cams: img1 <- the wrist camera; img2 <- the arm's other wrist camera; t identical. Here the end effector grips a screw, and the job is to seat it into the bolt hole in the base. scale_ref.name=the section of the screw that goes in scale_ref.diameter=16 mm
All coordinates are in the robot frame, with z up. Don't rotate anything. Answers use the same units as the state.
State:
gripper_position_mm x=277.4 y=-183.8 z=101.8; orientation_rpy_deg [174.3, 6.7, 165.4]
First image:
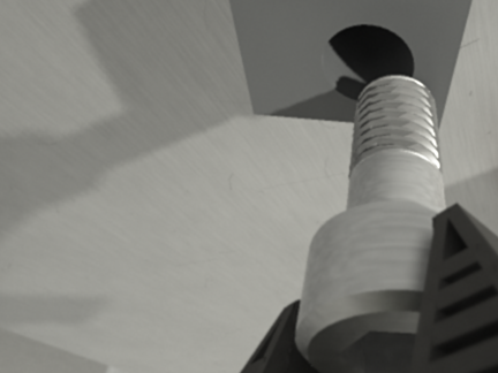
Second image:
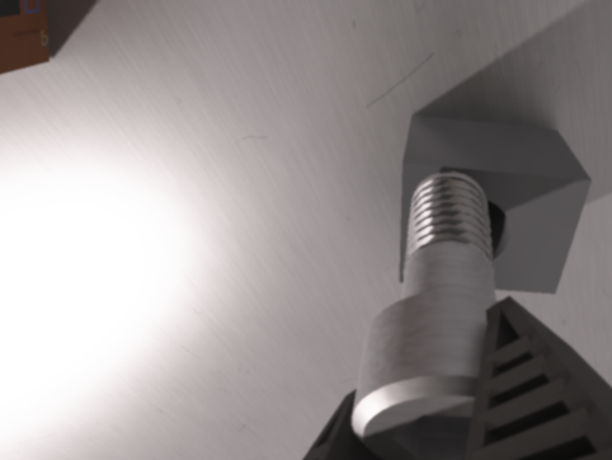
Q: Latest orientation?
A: [174.3, 6.7, 165.4]

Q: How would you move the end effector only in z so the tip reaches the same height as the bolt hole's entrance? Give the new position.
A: x=277.4 y=-183.8 z=99.5
